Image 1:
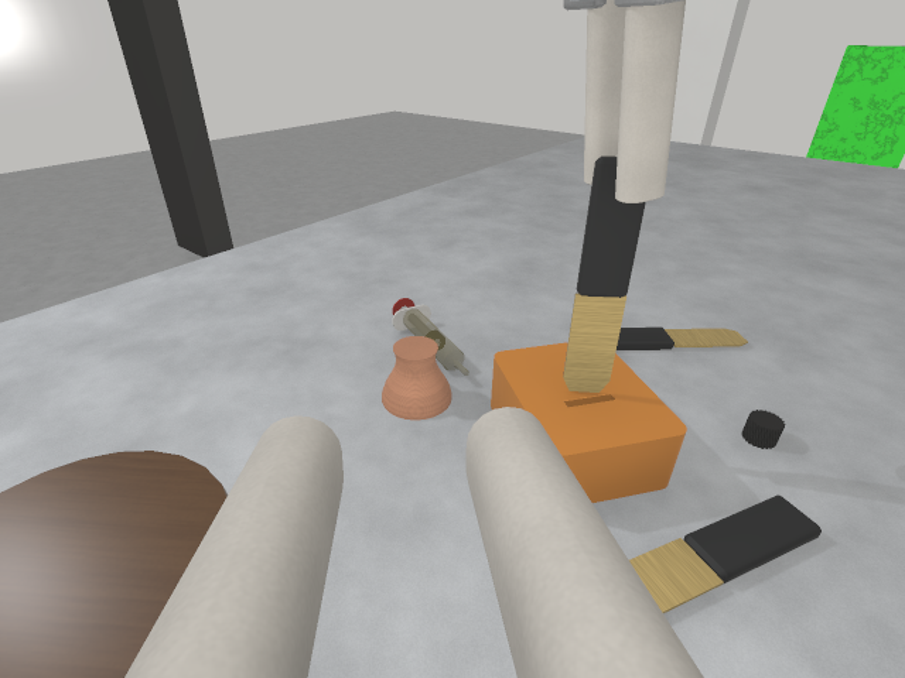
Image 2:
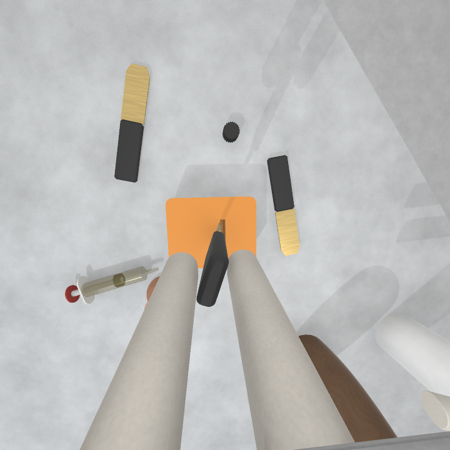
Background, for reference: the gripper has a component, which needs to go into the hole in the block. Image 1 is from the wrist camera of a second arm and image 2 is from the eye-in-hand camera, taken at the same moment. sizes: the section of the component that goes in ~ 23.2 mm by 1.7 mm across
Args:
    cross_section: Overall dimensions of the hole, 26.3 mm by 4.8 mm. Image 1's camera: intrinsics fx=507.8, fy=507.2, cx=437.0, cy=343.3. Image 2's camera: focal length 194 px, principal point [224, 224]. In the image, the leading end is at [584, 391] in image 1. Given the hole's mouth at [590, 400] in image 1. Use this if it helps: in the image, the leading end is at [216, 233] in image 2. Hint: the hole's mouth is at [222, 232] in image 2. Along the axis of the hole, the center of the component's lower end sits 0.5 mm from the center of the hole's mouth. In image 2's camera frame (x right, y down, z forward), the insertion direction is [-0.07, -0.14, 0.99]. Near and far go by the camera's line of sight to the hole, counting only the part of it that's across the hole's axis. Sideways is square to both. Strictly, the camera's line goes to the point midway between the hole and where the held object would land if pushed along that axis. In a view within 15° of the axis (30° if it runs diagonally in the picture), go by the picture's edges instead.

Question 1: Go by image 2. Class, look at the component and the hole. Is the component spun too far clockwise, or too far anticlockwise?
clockwise
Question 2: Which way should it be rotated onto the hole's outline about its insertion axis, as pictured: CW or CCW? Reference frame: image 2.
CCW
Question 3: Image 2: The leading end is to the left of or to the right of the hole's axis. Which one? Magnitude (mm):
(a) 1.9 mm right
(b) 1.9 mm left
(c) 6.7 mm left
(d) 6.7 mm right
c
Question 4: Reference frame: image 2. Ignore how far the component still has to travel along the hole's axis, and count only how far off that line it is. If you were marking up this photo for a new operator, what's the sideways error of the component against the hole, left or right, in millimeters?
Left, 6.7 mm
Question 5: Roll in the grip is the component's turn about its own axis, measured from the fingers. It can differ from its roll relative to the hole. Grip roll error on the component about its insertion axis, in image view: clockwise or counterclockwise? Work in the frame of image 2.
clockwise
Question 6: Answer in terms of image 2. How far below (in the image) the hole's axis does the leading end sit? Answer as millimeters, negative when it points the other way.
0.2
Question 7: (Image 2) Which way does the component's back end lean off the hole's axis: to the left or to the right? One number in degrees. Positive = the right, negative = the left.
-2.4
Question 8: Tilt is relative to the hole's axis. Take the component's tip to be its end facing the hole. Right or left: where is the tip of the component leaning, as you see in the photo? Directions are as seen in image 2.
right
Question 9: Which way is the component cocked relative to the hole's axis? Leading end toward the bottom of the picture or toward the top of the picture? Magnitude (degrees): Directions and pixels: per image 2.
Down, 0.6 deg
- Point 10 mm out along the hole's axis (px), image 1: [593, 384]
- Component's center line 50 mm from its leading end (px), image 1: [599, 304]
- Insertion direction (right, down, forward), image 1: [0.00, 0.85, 0.53]
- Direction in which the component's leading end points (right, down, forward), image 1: [0.00, 0.87, 0.49]
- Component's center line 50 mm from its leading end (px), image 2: [215, 244]
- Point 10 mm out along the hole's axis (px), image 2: [223, 234]
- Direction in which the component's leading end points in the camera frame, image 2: [-0.03, -0.13, 0.99]
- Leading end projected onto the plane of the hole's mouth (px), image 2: [216, 233]
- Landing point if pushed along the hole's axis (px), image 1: [583, 392]
